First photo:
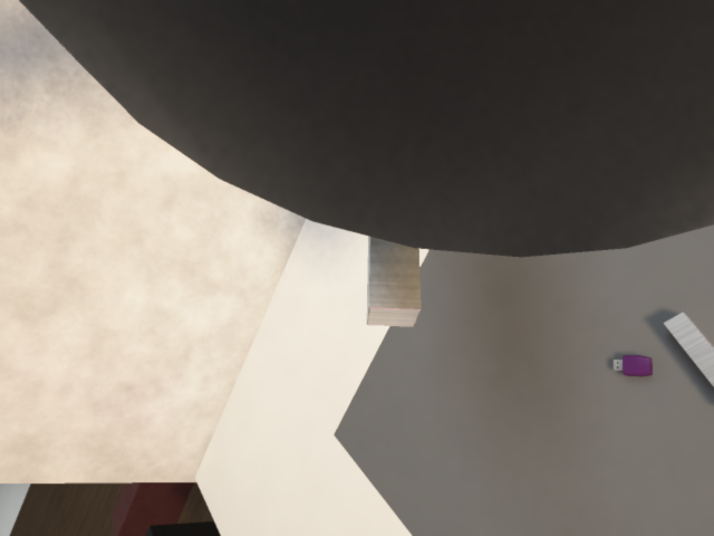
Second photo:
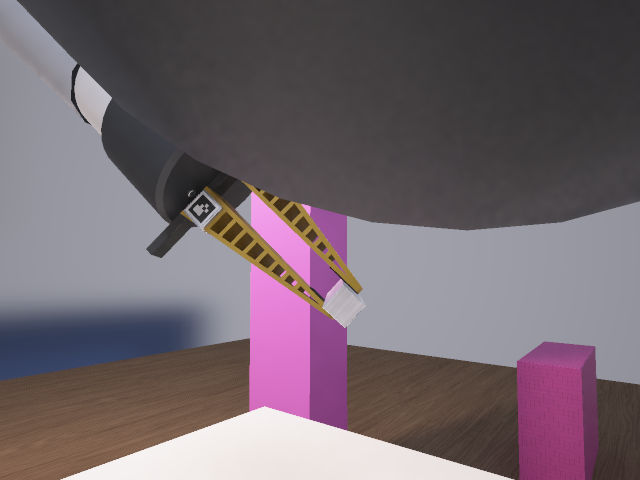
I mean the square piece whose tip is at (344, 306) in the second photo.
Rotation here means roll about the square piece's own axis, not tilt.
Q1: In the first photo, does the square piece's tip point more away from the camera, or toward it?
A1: away
